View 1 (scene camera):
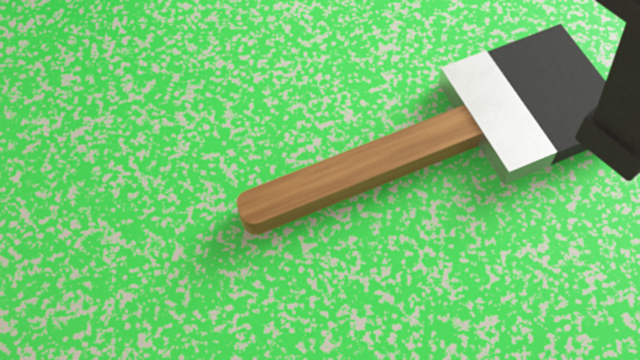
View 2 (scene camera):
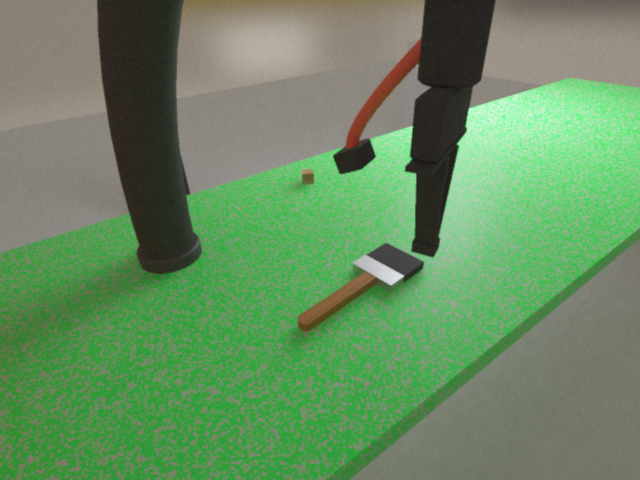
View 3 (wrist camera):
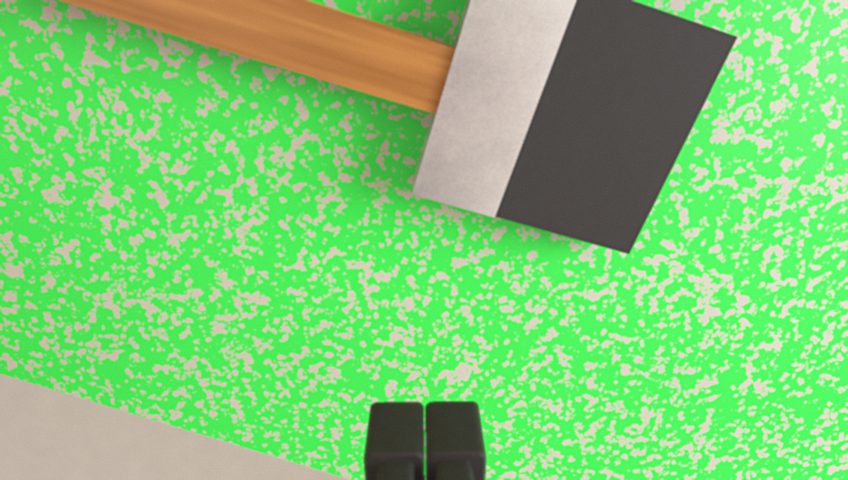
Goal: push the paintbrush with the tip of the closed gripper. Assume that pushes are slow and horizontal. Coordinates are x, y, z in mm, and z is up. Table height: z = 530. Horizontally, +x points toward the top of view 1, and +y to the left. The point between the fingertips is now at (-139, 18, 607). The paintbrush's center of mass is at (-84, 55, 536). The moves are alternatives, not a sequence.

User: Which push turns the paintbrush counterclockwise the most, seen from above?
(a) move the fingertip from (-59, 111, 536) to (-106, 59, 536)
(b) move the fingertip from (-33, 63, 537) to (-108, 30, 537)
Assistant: (a)

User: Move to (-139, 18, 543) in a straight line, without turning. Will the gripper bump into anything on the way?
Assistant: No.

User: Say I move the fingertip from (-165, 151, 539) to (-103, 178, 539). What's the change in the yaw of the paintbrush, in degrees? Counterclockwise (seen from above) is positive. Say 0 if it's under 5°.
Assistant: -21

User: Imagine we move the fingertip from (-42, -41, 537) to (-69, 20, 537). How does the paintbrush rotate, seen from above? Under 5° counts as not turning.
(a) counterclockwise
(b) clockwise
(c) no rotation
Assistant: c

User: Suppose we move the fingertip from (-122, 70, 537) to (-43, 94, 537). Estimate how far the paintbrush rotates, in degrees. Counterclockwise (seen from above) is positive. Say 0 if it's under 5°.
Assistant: -49

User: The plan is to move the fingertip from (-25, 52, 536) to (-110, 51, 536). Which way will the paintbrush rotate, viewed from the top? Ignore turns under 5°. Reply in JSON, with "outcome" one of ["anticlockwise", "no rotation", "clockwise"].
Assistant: {"outcome": "clockwise"}
